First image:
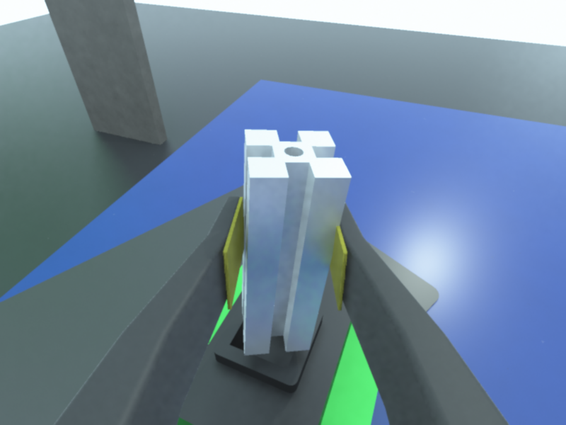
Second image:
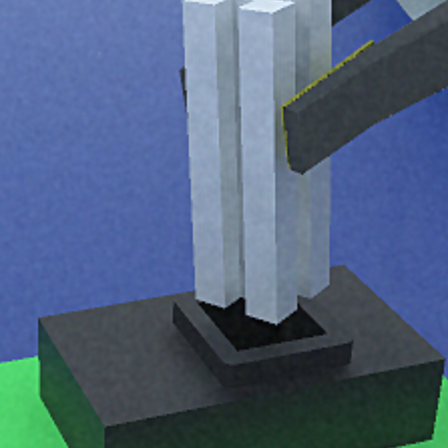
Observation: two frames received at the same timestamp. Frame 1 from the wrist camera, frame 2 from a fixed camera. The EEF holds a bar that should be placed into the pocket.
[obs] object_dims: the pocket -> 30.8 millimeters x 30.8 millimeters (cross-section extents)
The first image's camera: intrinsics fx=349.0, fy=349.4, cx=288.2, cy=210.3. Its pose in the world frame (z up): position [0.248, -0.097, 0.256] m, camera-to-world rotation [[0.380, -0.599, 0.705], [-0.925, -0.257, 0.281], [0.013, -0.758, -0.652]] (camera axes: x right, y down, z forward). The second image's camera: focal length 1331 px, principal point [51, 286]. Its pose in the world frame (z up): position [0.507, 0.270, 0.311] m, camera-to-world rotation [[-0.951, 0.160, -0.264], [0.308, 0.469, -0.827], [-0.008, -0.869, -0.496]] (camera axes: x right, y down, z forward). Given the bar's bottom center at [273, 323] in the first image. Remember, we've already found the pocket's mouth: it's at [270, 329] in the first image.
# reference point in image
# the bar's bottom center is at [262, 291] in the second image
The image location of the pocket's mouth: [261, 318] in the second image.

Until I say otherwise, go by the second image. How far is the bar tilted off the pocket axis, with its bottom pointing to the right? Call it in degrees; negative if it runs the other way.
5.0

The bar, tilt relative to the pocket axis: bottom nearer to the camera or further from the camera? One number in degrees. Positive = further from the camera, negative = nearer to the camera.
-1.2

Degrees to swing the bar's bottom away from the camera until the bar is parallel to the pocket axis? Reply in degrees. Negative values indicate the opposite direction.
1.2

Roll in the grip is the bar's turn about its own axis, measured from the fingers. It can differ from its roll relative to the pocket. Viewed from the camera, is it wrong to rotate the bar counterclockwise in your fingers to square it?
Yes

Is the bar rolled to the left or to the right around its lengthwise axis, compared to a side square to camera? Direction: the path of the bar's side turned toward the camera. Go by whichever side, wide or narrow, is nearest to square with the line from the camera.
Left

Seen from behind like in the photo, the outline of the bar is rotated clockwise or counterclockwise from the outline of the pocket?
counterclockwise

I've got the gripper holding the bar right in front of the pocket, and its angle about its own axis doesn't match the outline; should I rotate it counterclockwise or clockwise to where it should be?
Rotate it 30.5° clockwise.

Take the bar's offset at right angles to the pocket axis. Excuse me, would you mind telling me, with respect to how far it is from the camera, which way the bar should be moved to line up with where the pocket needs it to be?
Nearer the camera

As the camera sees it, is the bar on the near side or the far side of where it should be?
the far side
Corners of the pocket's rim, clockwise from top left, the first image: [257, 296], [309, 315], [287, 368], [229, 344]
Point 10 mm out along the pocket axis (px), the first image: [270, 318]
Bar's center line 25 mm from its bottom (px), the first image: [277, 291]
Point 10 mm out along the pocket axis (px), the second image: [263, 290]
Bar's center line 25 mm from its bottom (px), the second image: [261, 219]
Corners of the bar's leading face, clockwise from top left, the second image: [195, 299], [249, 262], [329, 284], [276, 324]
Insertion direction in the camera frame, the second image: [0.01, 0.87, 0.50]
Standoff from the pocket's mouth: 8.2 mm
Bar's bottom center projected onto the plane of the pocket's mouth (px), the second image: [260, 314]
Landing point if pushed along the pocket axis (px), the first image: [274, 332]

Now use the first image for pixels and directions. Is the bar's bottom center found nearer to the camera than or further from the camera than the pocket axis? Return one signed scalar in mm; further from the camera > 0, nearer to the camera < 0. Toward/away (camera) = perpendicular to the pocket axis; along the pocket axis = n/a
-1.9

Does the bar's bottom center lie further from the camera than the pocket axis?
No
